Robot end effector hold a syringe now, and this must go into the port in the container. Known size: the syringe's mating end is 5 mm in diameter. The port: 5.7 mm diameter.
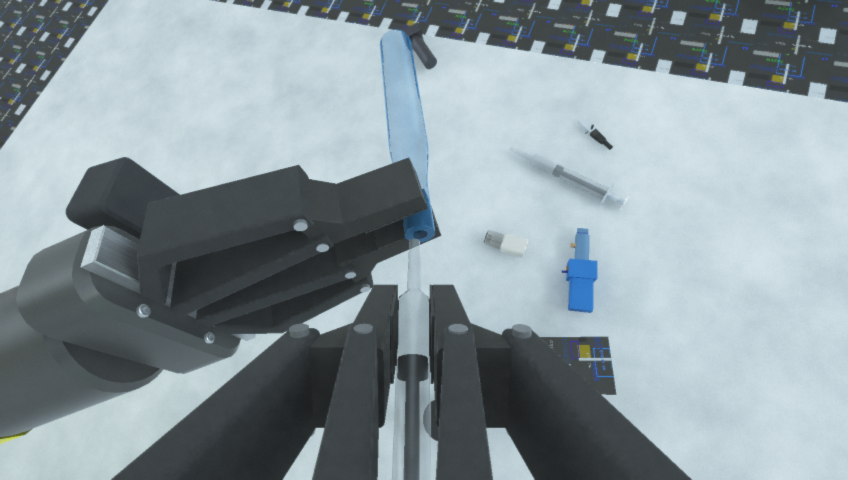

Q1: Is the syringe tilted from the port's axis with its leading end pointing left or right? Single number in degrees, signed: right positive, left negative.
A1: 6

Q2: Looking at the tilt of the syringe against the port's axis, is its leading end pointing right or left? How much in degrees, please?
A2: right, 6°

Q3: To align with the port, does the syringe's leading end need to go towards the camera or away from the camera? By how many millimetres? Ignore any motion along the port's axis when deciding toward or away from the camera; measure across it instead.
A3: 0 mm

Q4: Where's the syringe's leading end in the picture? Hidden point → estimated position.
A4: (414, 241)

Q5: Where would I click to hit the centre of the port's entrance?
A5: (420, 234)

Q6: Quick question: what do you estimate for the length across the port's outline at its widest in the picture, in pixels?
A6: 15 px

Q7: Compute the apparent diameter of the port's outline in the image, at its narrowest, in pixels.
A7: 8 px

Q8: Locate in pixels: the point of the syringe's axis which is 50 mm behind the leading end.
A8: (412, 378)

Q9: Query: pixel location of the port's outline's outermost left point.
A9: (412, 235)

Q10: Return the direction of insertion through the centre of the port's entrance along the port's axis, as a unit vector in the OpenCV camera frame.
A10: [-0.11, -0.83, 0.55]

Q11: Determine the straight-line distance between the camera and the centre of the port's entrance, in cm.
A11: 15.0 cm

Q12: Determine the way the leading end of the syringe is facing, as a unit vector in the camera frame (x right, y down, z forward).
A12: [0.00, -0.83, 0.55]

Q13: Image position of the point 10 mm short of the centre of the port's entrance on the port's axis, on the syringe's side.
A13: (422, 257)

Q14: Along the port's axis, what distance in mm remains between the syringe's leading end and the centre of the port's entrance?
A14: 3 mm

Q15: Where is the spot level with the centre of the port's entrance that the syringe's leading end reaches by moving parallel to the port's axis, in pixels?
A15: (413, 235)
